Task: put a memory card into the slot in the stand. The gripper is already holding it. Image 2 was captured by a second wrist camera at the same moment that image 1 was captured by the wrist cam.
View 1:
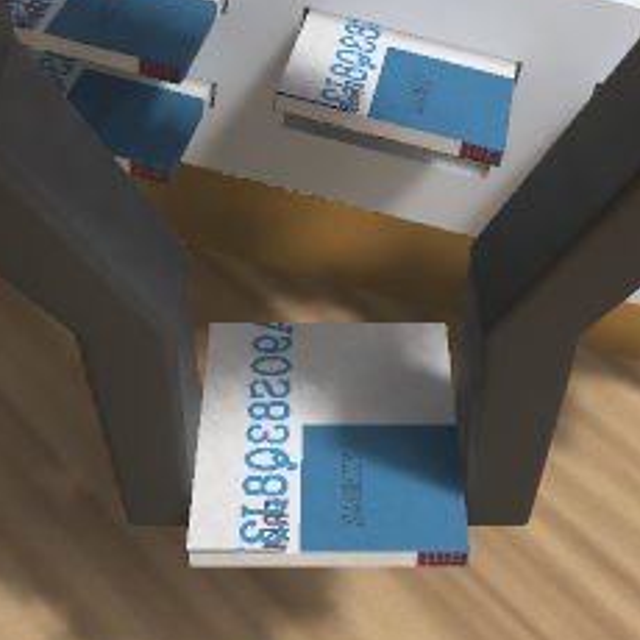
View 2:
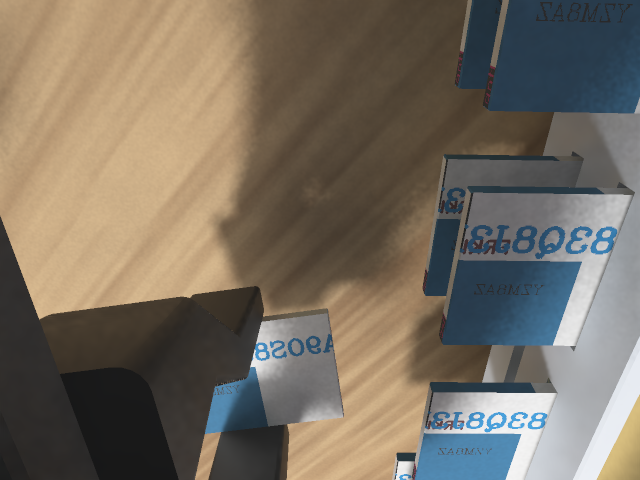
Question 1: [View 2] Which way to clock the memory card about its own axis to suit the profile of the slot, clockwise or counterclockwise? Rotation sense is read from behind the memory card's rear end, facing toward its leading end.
clockwise
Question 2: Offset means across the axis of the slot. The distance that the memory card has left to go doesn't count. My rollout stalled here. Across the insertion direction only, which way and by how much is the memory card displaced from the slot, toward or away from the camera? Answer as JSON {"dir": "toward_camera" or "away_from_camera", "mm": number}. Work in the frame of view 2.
{"dir": "away_from_camera", "mm": 2.2}
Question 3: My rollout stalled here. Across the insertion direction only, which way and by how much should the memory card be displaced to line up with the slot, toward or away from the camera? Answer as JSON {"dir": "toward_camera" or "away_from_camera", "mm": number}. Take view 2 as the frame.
{"dir": "toward_camera", "mm": 2.2}
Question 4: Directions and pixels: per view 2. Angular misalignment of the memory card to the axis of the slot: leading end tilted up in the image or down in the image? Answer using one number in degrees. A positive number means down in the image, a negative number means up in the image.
-7
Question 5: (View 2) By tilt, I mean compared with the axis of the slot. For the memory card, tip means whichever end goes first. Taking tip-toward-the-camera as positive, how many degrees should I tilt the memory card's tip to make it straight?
-6 degrees
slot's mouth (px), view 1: (387,140)
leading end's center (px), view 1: (328,330)
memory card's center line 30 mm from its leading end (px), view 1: (328,542)
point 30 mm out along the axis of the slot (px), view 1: (349,283)
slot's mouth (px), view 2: (507,385)
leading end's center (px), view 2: (336,364)
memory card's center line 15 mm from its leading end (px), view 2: (261,373)
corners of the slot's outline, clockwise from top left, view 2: (519,328), (526,341), (497,435), (491,422)
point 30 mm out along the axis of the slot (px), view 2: (352,384)
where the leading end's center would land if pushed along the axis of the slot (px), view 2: (501,365)
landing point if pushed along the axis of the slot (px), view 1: (372,169)
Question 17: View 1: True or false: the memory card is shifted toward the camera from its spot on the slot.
False
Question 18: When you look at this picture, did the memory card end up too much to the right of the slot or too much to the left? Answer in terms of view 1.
left
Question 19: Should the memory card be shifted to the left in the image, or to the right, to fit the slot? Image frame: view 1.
It should be shifted to the right.
